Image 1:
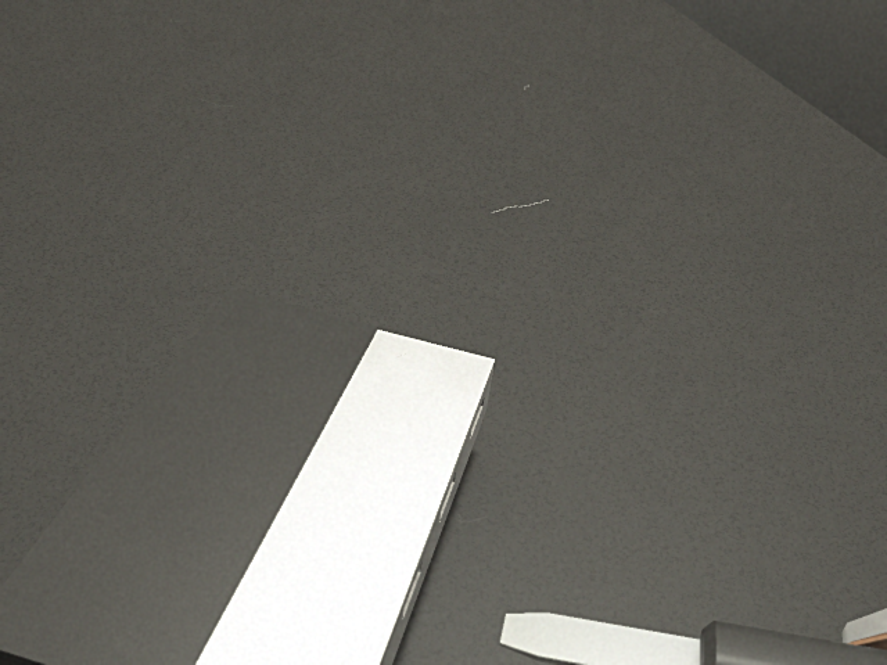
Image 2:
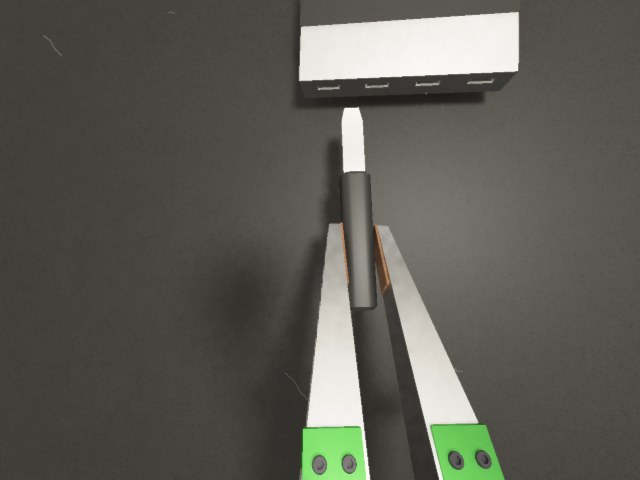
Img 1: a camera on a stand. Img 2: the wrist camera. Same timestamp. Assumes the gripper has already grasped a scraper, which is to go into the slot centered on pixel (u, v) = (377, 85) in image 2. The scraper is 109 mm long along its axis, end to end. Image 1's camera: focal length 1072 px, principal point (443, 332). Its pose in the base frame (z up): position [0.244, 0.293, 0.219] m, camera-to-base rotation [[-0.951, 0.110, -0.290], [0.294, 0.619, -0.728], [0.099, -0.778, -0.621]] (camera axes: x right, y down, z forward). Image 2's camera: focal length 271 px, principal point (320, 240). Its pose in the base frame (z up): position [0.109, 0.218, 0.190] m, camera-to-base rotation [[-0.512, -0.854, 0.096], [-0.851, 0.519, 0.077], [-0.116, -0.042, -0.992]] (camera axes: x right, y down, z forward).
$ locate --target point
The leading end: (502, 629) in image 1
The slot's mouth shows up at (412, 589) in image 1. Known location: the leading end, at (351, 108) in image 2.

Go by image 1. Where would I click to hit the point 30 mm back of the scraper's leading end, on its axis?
(654, 656)
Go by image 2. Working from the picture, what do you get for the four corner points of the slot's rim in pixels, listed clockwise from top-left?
(366, 84), (387, 83), (387, 86), (366, 87)
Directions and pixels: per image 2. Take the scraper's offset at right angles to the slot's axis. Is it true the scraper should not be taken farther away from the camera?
No
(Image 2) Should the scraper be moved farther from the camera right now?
Yes
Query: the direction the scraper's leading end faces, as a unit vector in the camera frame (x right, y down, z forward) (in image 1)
[-0.98, -0.14, 0.15]
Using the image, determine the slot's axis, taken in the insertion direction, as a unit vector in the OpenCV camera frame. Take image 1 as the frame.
[-0.96, -0.24, 0.15]
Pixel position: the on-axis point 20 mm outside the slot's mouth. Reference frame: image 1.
(499, 615)
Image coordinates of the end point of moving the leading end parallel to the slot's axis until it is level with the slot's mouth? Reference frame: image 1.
(397, 598)
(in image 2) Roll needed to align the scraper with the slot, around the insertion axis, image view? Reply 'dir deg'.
ccw 5
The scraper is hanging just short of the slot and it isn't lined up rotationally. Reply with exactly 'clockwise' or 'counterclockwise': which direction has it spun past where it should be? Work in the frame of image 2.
clockwise
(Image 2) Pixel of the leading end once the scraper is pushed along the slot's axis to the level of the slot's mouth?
(352, 69)
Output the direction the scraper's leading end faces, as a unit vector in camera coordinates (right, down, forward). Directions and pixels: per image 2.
[-0.03, -0.99, 0.13]
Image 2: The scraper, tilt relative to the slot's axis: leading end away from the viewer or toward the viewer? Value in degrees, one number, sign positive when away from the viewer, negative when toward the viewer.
5
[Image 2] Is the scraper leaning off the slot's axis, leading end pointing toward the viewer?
No
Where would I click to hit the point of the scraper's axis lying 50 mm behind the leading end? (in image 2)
(355, 195)
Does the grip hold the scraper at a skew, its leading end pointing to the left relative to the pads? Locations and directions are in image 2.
Yes
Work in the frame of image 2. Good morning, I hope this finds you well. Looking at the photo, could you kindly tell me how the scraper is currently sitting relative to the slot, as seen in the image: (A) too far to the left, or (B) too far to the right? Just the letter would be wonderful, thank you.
A
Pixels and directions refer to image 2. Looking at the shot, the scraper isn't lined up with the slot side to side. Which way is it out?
Left
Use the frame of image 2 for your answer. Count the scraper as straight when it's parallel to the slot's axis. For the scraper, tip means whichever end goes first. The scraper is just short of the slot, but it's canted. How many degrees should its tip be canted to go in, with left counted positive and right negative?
-4°
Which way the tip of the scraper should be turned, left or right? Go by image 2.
It should be turned to the right.
